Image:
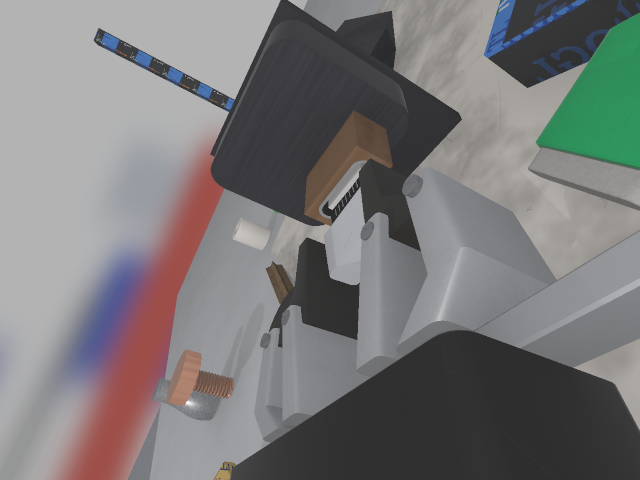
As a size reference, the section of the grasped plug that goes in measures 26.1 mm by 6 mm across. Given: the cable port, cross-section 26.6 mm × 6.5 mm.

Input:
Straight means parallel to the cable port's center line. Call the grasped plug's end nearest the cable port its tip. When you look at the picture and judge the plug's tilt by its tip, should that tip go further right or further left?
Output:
The tip should go further right.

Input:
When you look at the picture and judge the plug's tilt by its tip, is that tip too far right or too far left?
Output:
The tip is too far left.

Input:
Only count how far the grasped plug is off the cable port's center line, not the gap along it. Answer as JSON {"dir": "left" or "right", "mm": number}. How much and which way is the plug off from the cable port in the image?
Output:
{"dir": "right", "mm": 3}

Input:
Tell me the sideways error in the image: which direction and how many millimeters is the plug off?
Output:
Right, 3 mm

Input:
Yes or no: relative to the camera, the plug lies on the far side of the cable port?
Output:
Yes

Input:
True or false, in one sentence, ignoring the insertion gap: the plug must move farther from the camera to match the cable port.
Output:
False, it must not move farther from the camera.

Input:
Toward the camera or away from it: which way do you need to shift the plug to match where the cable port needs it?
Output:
Toward

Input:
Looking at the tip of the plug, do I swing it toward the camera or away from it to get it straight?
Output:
Toward

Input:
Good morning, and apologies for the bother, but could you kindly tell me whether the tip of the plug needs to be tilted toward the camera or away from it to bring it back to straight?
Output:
Toward

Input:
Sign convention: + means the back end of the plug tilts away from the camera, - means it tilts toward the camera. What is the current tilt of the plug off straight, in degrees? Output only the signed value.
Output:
-2
